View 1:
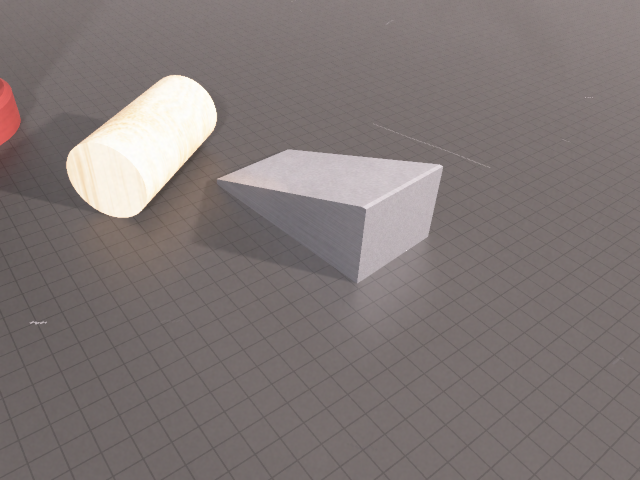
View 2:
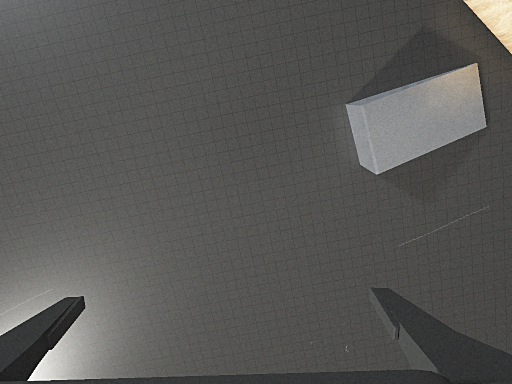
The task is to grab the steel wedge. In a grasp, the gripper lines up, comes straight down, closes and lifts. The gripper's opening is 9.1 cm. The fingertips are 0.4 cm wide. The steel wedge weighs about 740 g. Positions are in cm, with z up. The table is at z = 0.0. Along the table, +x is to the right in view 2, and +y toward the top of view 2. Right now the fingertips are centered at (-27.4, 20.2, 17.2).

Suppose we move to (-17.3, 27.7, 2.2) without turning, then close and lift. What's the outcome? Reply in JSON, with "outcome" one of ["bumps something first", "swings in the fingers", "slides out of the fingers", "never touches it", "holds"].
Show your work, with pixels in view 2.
Open fingertips: (322, 78) and (457, 74)
Their height above the table: 2.2 cm
Way in: clear.
Between the pads: nothing. They close 0.5 cm to the side of it.
Answer: {"outcome": "never touches it"}

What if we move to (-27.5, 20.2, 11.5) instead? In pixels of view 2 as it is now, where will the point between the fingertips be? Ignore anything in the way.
(233, 232)

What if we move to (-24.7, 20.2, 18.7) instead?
(319, 327)

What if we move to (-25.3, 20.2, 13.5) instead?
(284, 250)

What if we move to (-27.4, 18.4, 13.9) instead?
(233, 291)

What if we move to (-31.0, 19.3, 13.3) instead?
(150, 266)

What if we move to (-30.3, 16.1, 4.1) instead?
(199, 248)

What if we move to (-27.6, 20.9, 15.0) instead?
(225, 249)
